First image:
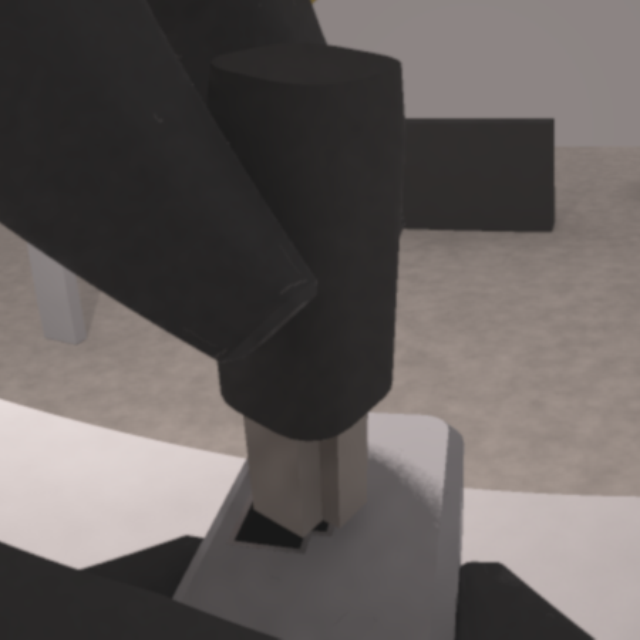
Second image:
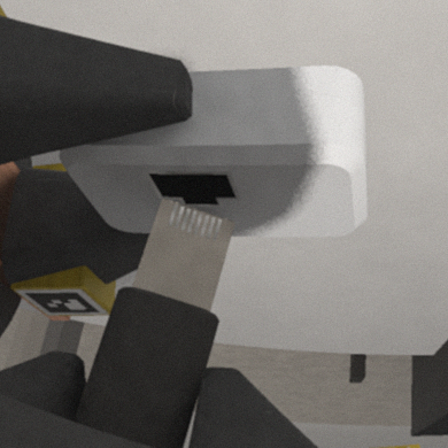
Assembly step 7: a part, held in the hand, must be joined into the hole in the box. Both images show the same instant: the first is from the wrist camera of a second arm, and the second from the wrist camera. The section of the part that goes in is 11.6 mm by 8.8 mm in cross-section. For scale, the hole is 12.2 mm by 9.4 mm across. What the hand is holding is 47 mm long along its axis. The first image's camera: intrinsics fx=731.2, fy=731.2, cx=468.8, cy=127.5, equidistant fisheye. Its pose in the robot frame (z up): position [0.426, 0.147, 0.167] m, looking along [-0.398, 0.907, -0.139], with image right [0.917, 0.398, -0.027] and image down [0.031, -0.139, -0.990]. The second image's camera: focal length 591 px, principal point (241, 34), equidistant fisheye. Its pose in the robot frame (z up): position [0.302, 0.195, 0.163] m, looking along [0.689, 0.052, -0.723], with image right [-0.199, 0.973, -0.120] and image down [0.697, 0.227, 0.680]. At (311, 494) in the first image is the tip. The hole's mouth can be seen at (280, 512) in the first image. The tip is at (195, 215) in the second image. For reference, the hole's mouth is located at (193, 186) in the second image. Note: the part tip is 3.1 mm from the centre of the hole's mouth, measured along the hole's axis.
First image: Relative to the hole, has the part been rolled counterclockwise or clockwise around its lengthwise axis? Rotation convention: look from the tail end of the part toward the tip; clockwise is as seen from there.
Clockwise
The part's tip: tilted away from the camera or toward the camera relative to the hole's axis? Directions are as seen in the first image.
Away
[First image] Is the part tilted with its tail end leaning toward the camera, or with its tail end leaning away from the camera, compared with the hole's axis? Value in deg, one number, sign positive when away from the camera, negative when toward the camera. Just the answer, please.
-10
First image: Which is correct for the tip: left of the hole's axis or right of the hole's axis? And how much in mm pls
Right, 4 mm
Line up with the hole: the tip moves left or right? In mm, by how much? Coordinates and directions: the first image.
Left, 4 mm
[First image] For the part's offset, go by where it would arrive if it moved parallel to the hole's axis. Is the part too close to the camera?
Yes.
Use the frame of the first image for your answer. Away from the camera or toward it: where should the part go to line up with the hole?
Away from it
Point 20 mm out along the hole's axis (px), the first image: (262, 354)
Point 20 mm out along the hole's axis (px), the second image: (170, 308)
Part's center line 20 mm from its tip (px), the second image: (158, 336)
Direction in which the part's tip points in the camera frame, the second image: [0.24, -0.76, 0.60]
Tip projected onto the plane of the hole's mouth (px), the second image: (198, 198)
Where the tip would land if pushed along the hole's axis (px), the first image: (314, 516)
